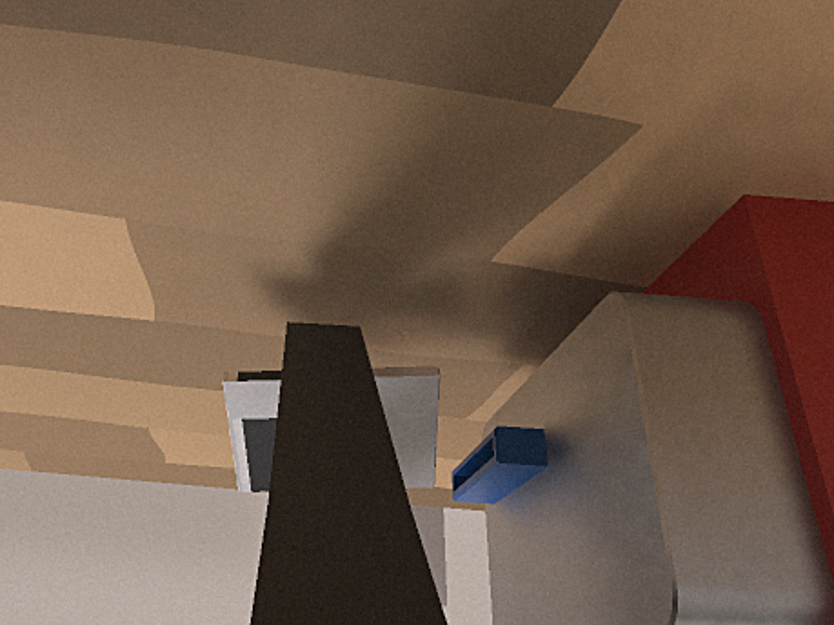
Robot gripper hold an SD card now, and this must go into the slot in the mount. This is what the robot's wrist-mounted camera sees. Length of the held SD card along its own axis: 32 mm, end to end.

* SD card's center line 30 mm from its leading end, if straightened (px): (243, 416)
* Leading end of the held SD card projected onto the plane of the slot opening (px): (476, 432)
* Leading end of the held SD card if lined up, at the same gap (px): (432, 464)
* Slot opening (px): (471, 466)
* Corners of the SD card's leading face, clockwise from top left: (438, 365), (440, 375), (434, 487), (433, 477)
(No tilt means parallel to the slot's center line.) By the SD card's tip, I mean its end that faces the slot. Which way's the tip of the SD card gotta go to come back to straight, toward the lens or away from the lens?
Away
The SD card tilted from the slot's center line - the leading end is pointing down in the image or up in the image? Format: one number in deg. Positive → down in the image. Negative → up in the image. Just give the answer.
-5
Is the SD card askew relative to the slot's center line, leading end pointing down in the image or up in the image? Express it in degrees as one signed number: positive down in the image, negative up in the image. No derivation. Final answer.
-5
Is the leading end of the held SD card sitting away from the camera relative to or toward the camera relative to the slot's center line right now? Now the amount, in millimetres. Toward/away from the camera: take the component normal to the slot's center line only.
Toward, 2.6 mm
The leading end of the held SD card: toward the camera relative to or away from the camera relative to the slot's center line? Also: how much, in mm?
Toward, 2.6 mm
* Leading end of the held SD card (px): (436, 429)
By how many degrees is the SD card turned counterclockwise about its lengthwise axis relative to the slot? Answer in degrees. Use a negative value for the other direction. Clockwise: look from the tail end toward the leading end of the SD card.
29
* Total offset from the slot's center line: 5.9 mm
